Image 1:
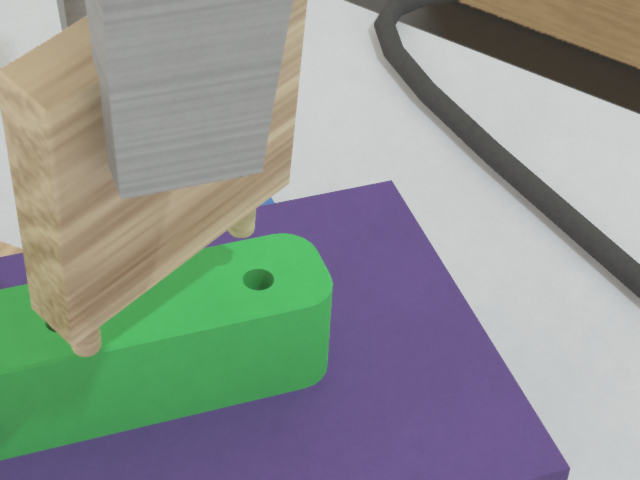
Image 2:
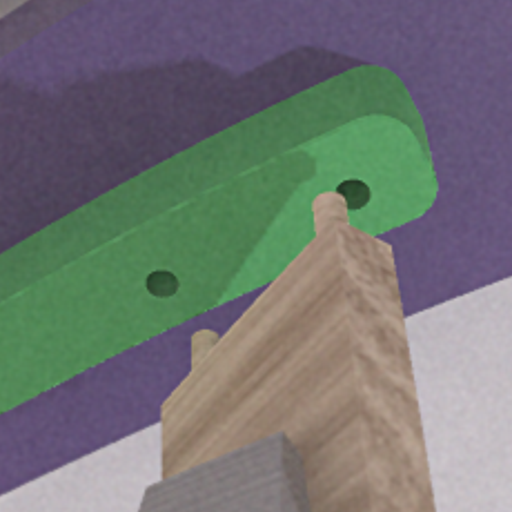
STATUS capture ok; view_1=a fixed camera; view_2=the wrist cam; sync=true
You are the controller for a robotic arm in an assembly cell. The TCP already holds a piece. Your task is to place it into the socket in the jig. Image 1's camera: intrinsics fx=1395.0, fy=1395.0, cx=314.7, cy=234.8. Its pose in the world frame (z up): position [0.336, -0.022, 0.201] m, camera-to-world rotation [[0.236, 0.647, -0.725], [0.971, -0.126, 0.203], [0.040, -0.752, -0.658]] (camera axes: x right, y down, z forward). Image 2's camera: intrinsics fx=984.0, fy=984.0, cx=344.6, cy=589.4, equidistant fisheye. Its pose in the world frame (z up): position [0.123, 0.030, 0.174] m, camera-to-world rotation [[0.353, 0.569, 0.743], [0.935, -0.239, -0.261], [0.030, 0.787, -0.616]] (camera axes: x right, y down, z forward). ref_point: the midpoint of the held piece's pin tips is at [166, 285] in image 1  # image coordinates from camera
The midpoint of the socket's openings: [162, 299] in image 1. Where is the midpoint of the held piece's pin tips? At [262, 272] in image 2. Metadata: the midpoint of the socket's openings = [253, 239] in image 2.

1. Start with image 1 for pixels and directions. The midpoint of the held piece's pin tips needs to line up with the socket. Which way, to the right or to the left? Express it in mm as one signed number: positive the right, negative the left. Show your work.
Tip at [166, 285], socket at [162, 299]
Gap along the axis ≈ 5.1 mm
Pushed straight in, it lands at [167, 311]
Its miss has a component of 4.9 px to the right
Scale that way ≈ 6.83 px/mm
Offset = 4.9 / 6.83 = 0.7 mm
Final answer: -0.7
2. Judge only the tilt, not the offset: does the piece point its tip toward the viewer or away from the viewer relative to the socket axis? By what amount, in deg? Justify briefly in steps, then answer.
Tip at [166, 285]
20 mm back along its center line: [165, 201]
If it were straight, that would be at [161, 177]
The difference has a component of 20.4 px toward the viewer
At about 4.74 px/mm, that's 20.4 / 4.74 = 4.3 mm
Its rear end leans asin(4.3 / 20) = 12° that way, so its tip points away from the viewer
Final answer: Away, 12°
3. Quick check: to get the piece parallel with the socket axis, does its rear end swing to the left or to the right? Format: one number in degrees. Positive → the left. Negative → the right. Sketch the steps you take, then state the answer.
Tip at [166, 285]
20 mm back along its center line: [165, 201]
If it were straight, that would be at [161, 177]
The difference has a component of 2.1 px to the right
At about 7.51 px/mm, that's 2.1 / 7.51 = 0.3 mm
Its rear end leans asin(0.3 / 20) = 1° that way, so its tip points to the left
Final answer: 1
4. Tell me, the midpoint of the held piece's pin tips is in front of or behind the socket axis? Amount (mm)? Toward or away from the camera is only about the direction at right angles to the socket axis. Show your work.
Image 1: tip at [166, 285], socket at [162, 299]
Image 2: tip at [262, 272], socket at [253, 239]
Let g be the gap along the axis, d the offset away from image 1's camera, and s the offset to the right in image 1
s ≈ 0.7 mm
In image 1 it looks 2.0 mm out along the axis: 0.72 g + 0.69 d = 2.0
In image 2 it looks 4.4 mm out along the axis: 0.52 g - 0.8 d - 0.3 s = 4.4
Solving: g = 5.1 mm, d = -2.4 mm
Final answer: In front, 2.4 mm
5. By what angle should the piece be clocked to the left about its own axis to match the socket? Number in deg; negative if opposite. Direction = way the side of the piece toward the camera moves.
27
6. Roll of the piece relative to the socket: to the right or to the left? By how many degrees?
Right, 27°
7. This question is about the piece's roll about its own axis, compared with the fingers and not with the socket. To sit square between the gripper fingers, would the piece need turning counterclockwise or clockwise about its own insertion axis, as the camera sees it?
Clockwise
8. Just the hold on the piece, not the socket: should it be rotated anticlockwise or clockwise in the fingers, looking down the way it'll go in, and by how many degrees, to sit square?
Clockwise, 27°
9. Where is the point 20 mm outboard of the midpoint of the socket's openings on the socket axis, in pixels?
[157, 195]
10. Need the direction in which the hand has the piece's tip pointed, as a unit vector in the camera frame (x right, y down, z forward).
[-0.08, 0.59, 0.80]
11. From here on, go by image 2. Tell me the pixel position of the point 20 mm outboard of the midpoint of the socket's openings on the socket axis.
[247, 325]
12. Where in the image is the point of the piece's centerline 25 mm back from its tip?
[271, 422]
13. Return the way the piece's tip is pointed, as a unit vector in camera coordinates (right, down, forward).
[-0.09, -0.89, 0.44]
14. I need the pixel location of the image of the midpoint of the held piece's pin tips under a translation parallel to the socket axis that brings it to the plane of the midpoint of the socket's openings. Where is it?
[263, 252]
